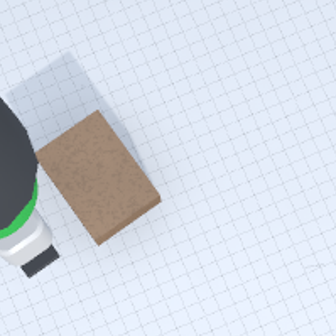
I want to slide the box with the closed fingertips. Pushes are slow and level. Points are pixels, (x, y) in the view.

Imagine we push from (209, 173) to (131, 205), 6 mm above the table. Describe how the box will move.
It slides, and turns clockwise by about 20° (seen from above).
